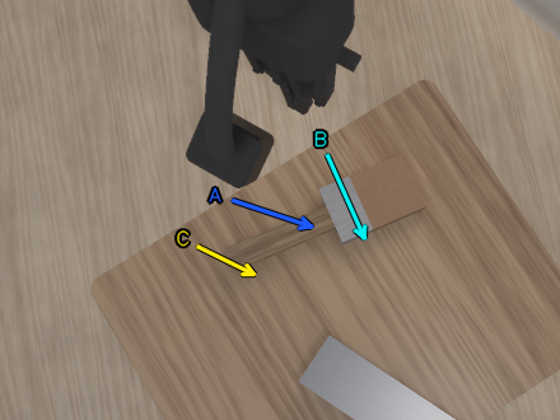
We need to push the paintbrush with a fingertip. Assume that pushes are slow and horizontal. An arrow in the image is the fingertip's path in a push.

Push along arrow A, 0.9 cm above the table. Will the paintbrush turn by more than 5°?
Yes.
